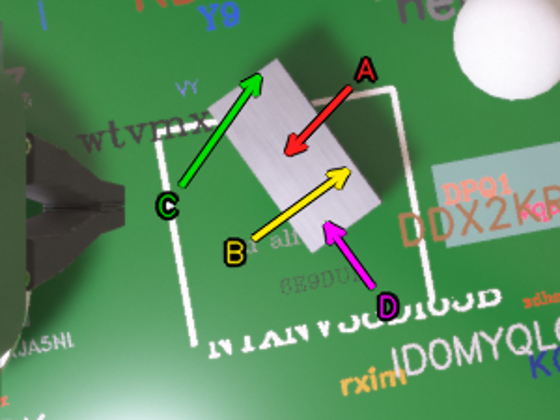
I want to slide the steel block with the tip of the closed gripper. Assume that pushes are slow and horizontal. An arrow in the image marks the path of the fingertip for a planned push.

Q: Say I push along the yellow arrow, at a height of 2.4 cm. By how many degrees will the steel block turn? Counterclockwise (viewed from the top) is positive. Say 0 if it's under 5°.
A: 47
